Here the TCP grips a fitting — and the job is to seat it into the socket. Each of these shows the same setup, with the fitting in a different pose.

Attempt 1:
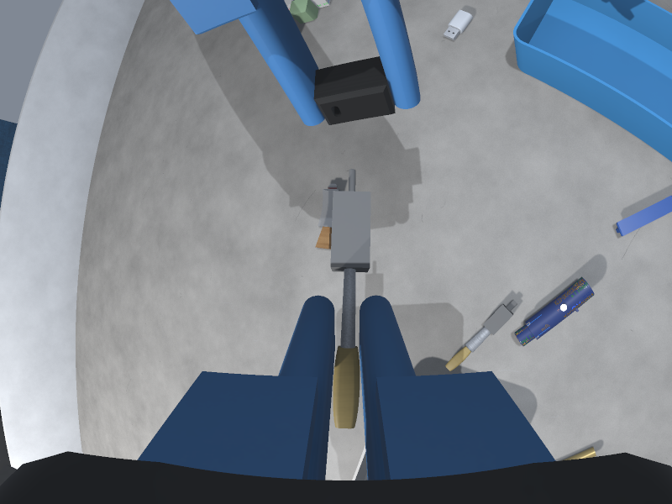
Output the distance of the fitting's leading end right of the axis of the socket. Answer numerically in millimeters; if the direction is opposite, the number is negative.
5

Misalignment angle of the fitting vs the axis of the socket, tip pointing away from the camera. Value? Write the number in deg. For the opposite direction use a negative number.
-9.2

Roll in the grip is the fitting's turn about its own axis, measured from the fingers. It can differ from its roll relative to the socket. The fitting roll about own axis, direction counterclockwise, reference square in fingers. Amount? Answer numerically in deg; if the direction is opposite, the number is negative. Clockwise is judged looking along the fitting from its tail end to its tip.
0.2

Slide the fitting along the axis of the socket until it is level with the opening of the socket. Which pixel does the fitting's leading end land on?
(351, 116)

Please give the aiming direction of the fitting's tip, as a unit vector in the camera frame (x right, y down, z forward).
[0.03, -0.99, 0.16]

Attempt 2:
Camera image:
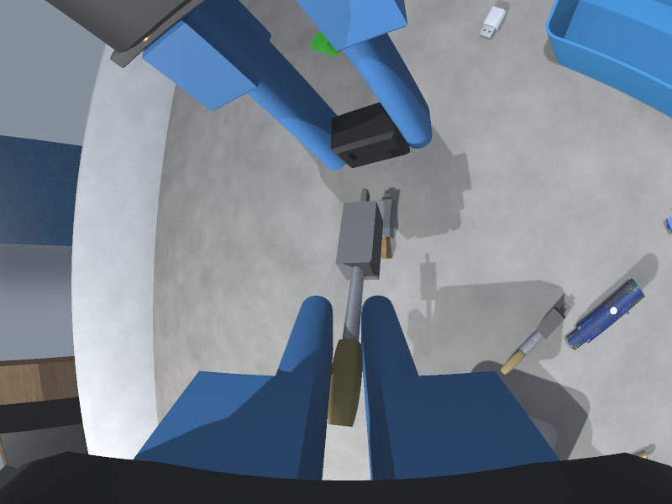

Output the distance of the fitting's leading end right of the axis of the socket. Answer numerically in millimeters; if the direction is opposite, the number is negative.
4

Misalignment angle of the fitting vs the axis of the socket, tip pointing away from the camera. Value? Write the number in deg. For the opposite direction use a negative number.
10.7

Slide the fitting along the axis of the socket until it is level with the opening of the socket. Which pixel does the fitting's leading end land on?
(365, 161)

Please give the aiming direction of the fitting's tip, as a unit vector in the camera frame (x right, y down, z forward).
[0.12, -0.88, 0.46]

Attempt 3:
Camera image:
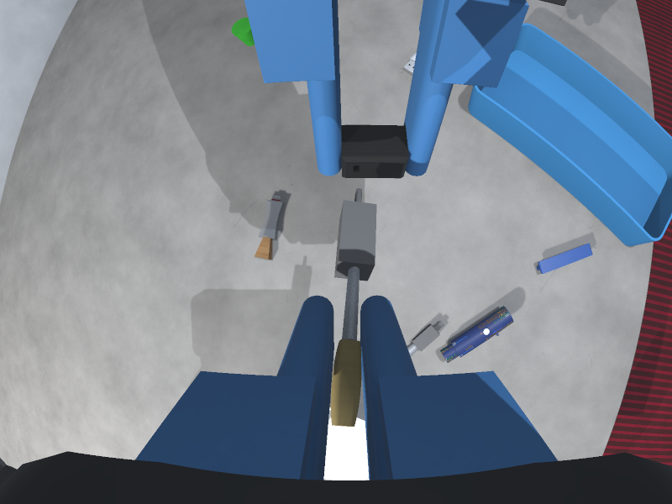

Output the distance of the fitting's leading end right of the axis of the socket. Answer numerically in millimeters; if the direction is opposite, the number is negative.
1

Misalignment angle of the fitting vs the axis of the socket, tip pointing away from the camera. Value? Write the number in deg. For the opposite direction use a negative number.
10.7

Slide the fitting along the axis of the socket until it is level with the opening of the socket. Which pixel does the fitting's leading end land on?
(357, 166)

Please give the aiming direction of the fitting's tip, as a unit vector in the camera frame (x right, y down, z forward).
[0.08, -0.88, 0.47]

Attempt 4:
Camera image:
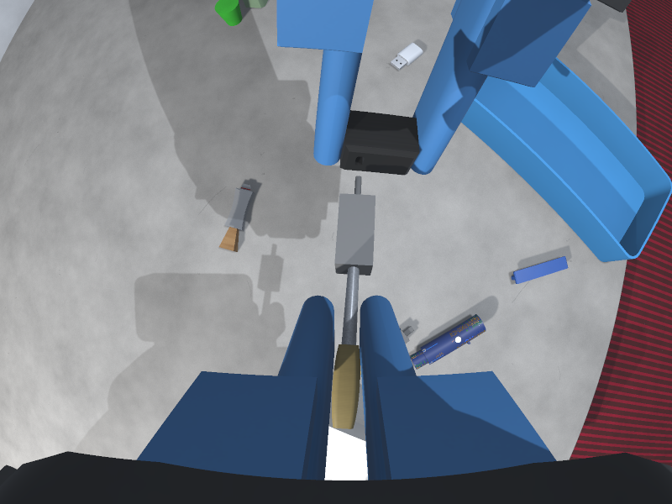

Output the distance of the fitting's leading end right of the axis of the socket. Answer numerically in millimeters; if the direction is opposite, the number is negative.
0

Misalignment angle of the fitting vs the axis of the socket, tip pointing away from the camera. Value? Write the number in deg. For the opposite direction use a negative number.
0.2

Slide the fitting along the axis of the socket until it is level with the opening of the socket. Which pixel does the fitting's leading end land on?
(358, 165)

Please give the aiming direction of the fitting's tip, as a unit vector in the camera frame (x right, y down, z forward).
[0.07, -0.95, 0.29]

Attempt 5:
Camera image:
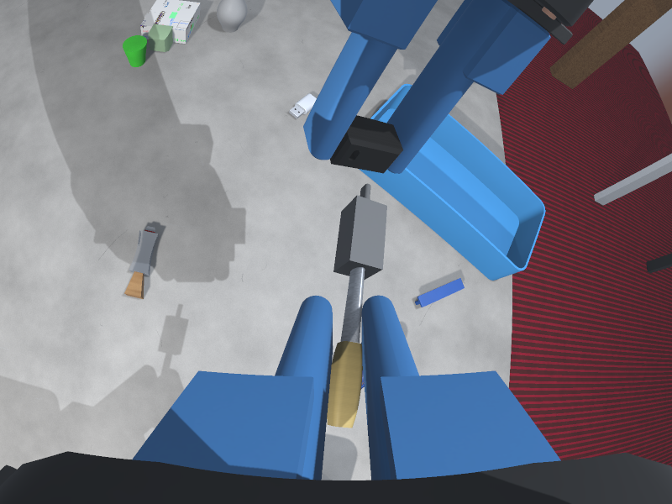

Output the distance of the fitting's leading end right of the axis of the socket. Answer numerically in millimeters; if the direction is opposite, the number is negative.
1

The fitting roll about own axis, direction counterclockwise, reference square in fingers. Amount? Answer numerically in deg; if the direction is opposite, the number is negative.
-25.0

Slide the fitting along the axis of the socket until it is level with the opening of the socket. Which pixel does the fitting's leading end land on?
(356, 153)

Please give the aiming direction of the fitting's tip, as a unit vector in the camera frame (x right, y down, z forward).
[0.12, -0.91, 0.40]

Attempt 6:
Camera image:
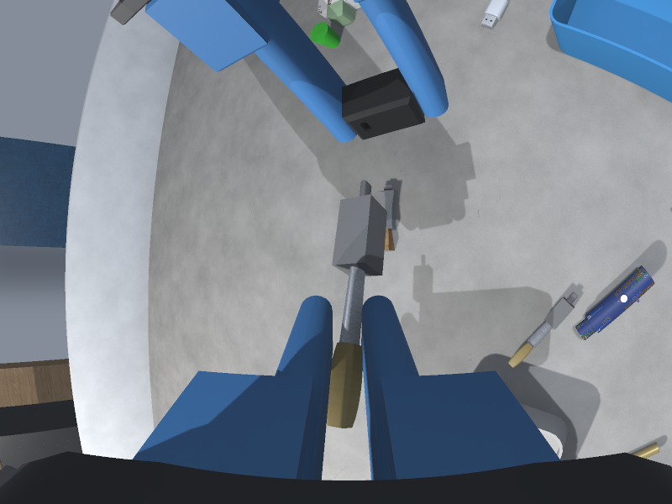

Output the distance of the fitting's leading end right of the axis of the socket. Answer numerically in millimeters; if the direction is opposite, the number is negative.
-1

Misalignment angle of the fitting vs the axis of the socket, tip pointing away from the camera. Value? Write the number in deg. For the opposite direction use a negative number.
3.4

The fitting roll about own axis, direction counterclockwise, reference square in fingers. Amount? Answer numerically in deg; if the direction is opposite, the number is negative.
29.8

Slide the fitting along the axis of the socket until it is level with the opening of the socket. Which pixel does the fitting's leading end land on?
(364, 141)

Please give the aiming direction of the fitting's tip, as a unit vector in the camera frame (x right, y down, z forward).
[0.12, -0.93, 0.35]

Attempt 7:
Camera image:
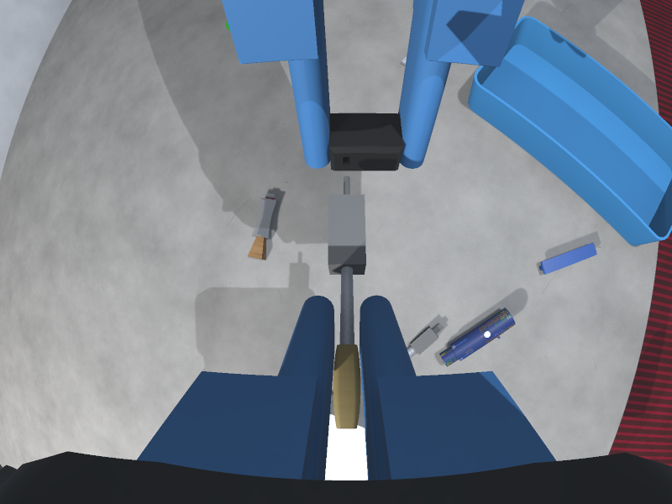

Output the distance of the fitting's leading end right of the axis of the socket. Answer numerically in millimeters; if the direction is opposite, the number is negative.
0

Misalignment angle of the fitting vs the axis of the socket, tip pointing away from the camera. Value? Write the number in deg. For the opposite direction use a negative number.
0.0

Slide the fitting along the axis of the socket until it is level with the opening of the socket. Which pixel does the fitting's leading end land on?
(346, 161)

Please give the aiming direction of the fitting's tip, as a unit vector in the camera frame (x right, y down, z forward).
[0.01, -0.95, 0.30]

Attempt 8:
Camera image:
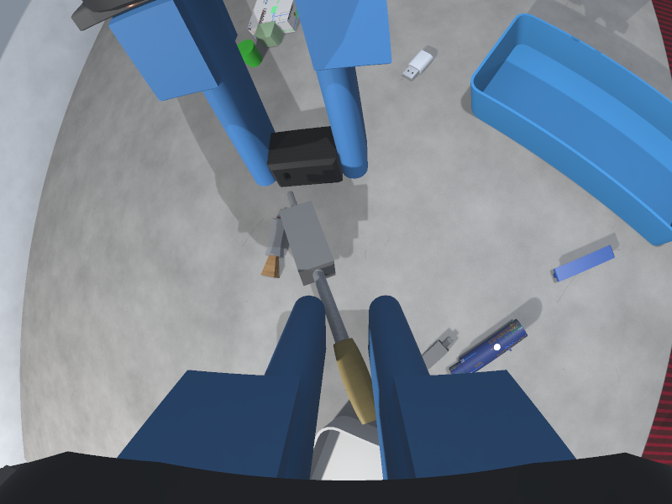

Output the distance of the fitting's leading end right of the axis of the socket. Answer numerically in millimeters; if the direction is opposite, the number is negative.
2

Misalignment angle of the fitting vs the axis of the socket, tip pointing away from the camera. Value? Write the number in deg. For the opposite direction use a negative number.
7.7

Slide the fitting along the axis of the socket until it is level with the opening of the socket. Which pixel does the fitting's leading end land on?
(292, 176)

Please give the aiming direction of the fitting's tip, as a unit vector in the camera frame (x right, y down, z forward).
[-0.33, -0.86, 0.40]
